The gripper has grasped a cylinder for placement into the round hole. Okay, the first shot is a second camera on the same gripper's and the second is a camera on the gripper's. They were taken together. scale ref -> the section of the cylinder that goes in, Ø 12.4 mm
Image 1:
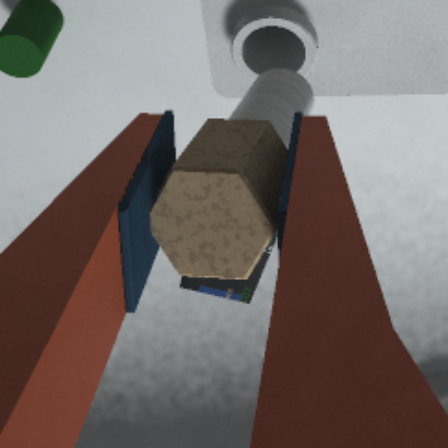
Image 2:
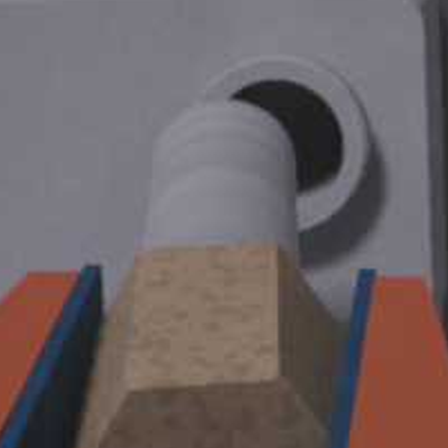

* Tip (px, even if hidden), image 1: (283, 96)
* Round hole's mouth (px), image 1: (273, 52)
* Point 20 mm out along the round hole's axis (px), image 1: (264, 115)
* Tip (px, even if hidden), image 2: (225, 157)
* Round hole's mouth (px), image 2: (276, 147)
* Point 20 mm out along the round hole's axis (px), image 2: (248, 178)
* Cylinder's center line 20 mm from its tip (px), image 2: (220, 264)
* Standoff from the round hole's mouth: 13 mm
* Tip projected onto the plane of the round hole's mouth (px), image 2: (244, 138)
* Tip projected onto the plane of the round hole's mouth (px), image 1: (288, 56)
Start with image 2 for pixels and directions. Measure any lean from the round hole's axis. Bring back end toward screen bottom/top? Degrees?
Toward screen top, 17°
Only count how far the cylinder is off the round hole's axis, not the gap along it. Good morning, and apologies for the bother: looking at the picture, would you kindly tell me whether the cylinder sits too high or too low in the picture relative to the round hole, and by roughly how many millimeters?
Too high, by 1 mm
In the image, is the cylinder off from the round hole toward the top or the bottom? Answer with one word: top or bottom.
top
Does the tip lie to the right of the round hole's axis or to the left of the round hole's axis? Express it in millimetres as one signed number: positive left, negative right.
3
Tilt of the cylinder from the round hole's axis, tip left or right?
Left
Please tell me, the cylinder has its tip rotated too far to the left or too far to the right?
Too far to the left.
